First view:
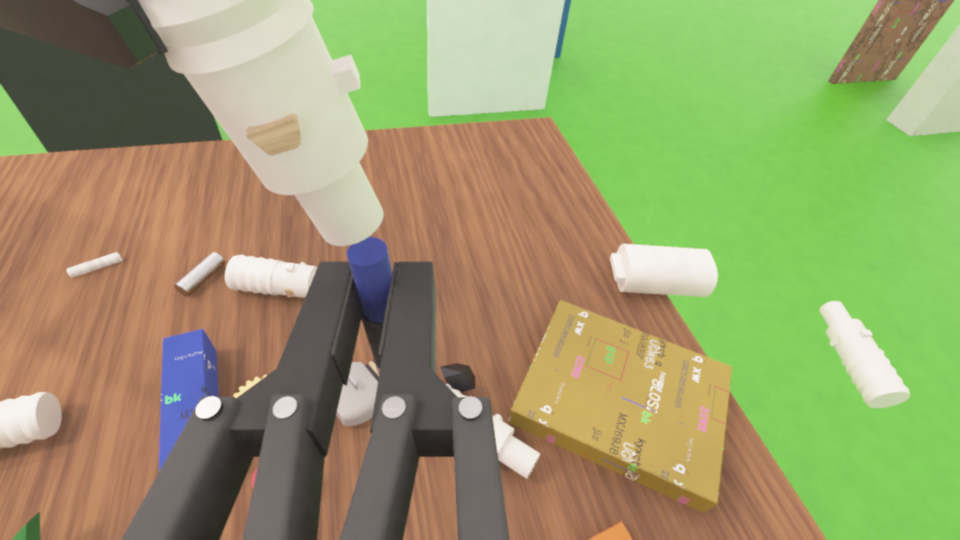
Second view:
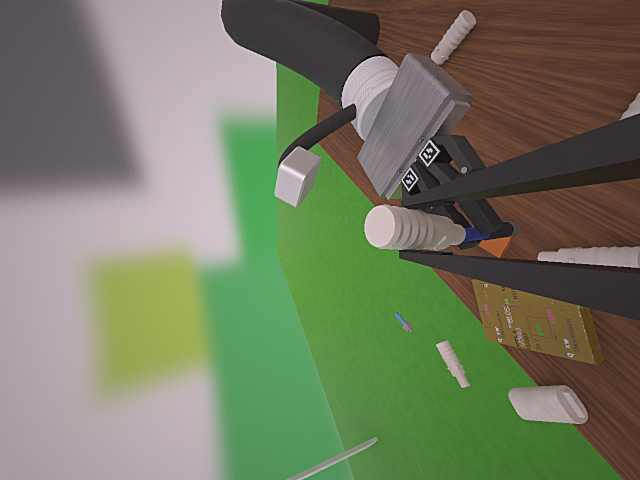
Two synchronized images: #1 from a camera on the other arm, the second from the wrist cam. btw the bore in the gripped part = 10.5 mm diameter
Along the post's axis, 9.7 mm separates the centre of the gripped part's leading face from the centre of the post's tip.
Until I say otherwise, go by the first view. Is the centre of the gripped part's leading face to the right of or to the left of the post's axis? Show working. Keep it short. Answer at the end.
Leading end at (353, 222), post at (367, 251)
Gap along the axis ≈ 9.7 mm
Pushed straight on, it lands at (361, 252)
Its miss has a component of 6.1 px to the left
Scale that way ≈ 4.26 px/mm
Offset = 6.1 / 4.26 = 1.4 mm
Answer: left
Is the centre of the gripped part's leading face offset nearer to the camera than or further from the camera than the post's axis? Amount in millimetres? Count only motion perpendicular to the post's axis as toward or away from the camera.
0.0 mm
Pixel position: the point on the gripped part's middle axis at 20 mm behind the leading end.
(311, 150)
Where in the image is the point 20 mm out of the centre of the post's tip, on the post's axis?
(350, 184)
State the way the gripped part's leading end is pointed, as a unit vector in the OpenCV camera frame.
[0.20, 0.63, 0.75]
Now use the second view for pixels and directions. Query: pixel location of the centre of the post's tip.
(463, 235)
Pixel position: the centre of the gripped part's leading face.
(455, 234)
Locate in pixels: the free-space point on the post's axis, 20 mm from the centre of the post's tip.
(443, 237)
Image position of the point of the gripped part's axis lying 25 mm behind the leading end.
(433, 232)
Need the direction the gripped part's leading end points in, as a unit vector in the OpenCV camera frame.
[0.86, 0.03, 0.52]
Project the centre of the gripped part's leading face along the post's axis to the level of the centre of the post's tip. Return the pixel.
(464, 233)
